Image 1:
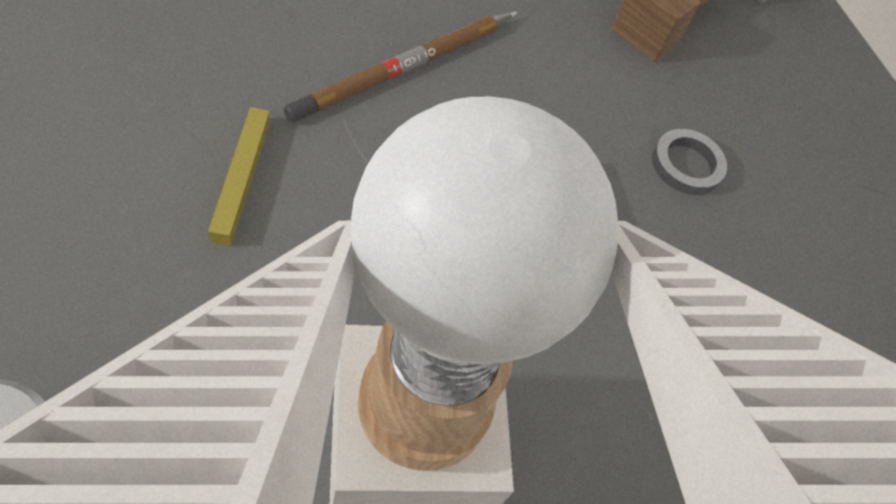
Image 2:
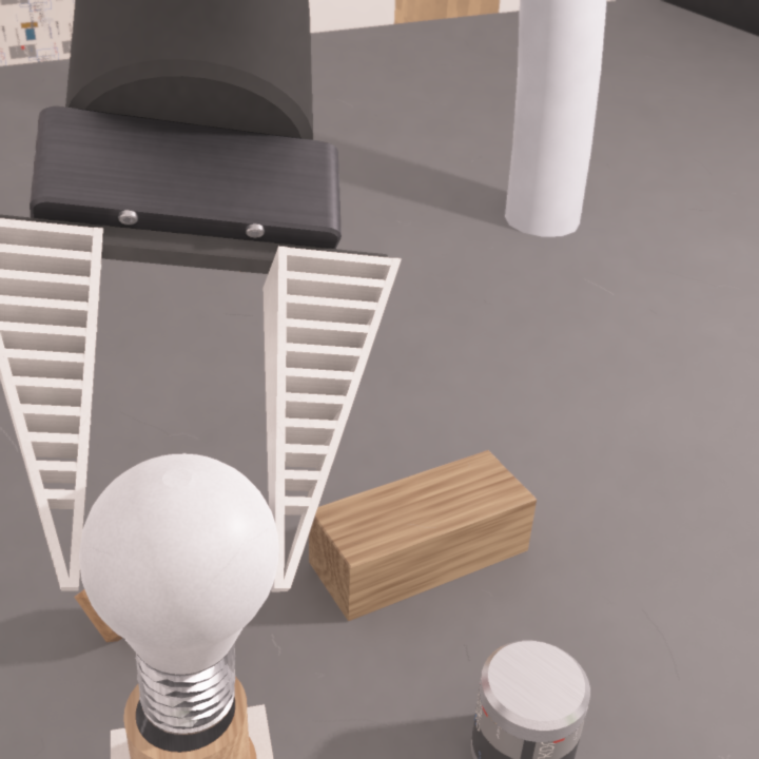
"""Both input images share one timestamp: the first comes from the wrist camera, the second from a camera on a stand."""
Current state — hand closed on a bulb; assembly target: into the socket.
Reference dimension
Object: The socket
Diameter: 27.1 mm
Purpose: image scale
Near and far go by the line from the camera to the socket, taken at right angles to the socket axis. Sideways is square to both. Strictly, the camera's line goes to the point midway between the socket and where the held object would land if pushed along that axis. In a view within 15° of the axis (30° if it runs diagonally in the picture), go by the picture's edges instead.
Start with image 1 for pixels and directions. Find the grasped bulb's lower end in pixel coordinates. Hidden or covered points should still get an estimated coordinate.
x=443, y=356
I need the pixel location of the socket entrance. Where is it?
x=445, y=352
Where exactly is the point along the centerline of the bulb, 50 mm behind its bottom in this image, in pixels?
x=478, y=246
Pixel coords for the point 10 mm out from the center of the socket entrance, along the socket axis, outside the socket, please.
x=453, y=334
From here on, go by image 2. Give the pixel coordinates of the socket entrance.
x=185, y=708
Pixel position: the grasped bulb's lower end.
x=188, y=696
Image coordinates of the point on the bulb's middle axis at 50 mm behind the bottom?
x=181, y=567
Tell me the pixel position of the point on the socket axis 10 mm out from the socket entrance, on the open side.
x=183, y=685
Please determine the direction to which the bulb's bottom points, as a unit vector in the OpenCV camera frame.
[-0.08, 0.82, 0.57]
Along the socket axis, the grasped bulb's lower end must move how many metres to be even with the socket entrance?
0.002 m
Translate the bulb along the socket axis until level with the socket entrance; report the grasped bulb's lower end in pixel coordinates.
x=188, y=702
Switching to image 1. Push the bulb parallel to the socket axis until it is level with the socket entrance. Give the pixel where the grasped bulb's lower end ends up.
x=442, y=360
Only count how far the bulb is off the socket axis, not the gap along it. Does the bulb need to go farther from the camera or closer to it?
Farther from the camera, by 2 mm.
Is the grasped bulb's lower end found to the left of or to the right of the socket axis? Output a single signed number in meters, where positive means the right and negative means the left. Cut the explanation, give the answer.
0.000
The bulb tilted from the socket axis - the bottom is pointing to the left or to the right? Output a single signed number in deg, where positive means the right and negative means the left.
2
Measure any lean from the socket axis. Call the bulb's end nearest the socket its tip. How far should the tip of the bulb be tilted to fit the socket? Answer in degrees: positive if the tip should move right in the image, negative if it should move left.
-2°
